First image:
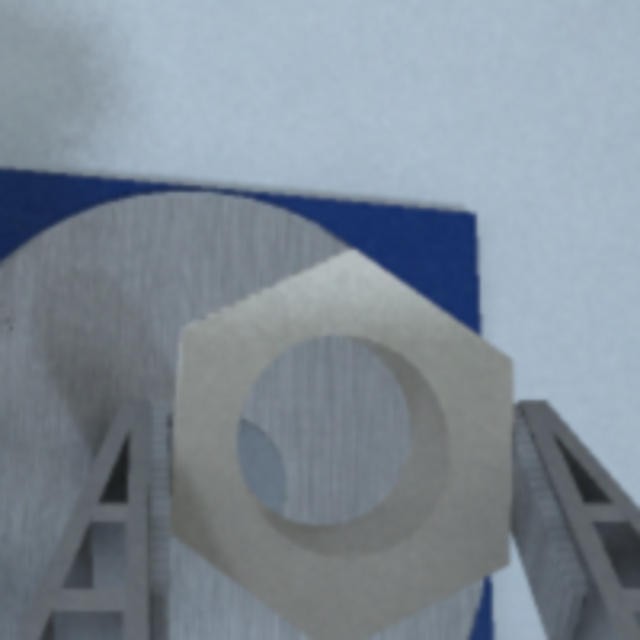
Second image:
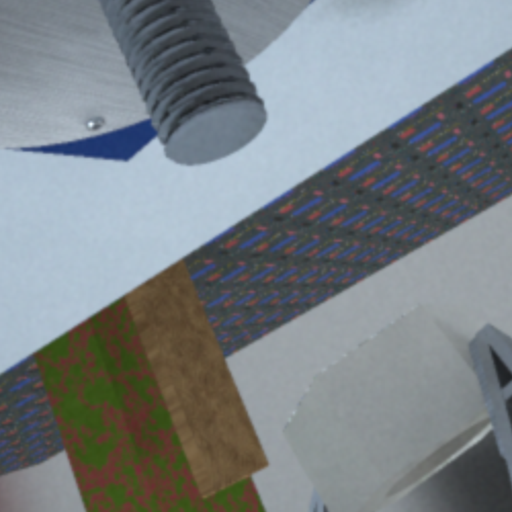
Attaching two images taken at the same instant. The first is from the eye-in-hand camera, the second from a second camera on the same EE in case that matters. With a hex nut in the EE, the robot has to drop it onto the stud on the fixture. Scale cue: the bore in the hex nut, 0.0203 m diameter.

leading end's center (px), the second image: (375, 365)
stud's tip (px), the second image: (219, 137)
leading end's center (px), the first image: (318, 427)
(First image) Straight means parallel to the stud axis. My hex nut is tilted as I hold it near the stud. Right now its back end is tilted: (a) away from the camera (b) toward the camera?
b
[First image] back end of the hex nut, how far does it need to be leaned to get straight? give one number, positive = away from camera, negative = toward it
+13°
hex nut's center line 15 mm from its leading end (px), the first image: (340, 442)
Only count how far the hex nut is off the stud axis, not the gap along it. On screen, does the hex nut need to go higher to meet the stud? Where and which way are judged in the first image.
No
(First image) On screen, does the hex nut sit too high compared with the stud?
Yes
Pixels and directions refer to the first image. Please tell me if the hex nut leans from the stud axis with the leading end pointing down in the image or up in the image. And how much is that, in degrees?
up, 6 degrees
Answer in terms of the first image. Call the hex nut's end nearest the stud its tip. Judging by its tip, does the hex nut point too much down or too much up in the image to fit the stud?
up
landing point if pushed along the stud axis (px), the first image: (205, 423)
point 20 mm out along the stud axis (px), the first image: (269, 493)
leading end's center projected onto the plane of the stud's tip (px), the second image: (260, 132)
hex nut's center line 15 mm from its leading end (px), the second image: (431, 445)
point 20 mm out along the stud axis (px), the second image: (265, 236)
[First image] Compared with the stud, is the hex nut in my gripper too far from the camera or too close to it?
It's too close to the camera.
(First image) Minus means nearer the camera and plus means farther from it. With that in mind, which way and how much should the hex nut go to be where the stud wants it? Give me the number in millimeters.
+4.0 mm
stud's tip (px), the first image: (226, 483)
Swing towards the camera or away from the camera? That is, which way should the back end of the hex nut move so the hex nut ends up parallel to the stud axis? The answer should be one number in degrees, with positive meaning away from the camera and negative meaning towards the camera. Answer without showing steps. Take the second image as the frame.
11
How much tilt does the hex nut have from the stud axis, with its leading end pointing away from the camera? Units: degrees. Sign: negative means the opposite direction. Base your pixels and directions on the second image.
11
